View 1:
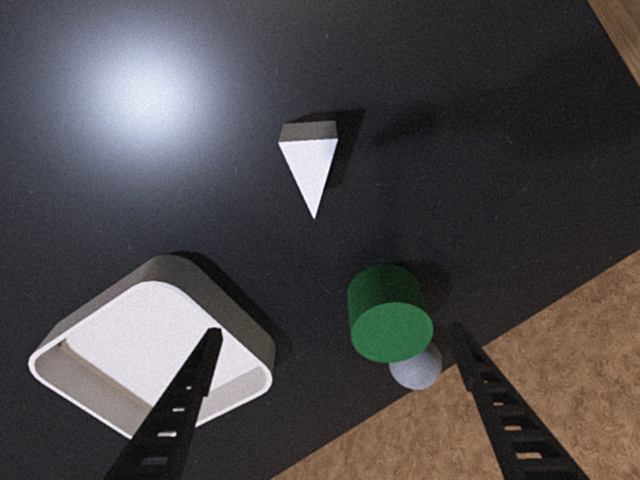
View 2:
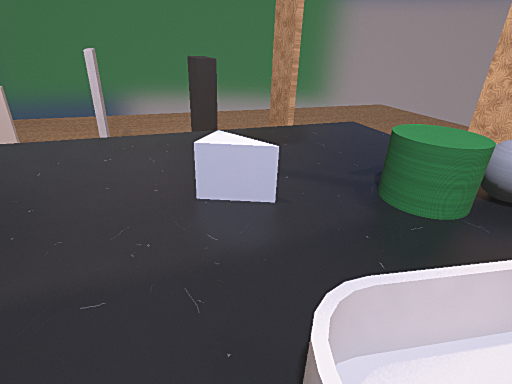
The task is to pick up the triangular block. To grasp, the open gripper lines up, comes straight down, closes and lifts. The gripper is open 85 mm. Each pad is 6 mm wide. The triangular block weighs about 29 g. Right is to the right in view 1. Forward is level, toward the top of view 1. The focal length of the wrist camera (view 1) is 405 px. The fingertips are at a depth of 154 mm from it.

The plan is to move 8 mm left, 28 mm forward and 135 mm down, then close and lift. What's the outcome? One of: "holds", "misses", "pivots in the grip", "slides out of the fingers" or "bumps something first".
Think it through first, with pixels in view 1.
Open fingertips: (247, 148) and (382, 144)
Their height above the table: 14 mm
Way in: clear.
The fingers overlap it by 25 mm from their tips.
Width at the pads: 27 mm
Once gripped, the pads press on it about 20° from head-on.
Weight: about 29 g
Center of mass: (310, 157), 6 mm horizontally from the middle of where it's gripped
The pads can hold that.
Answer: holds
